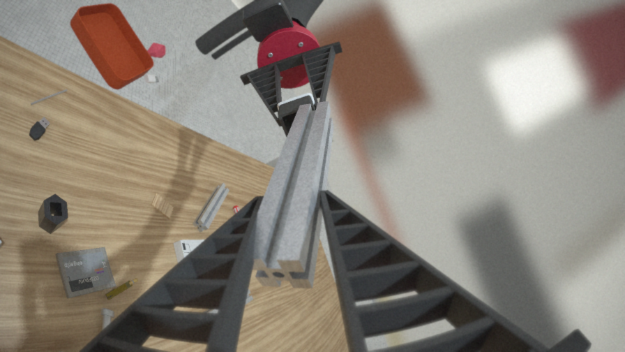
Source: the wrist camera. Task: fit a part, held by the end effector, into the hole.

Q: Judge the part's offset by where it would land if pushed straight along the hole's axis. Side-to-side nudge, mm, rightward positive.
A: -12.6 mm
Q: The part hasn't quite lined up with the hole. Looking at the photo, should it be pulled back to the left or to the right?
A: It should be pulled back to the left.
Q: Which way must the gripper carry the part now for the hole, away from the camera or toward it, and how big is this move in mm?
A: Away from the camera, 6.4 mm.
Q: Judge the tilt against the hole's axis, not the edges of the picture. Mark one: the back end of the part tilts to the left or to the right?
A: left
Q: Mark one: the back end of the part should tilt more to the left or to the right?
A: right
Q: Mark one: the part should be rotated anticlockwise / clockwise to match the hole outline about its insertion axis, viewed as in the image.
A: anticlockwise
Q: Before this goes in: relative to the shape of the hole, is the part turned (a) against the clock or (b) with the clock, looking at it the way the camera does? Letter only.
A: b
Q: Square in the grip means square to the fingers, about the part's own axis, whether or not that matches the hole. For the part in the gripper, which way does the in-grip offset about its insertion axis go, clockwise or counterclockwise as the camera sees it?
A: counterclockwise
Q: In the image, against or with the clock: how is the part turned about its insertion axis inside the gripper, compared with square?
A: against the clock
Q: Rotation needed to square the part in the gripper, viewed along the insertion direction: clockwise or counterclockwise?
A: Clockwise
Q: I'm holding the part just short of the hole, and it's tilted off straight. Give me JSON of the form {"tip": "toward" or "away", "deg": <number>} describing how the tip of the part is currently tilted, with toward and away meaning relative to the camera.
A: {"tip": "toward", "deg": 2}
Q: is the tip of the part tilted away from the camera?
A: no
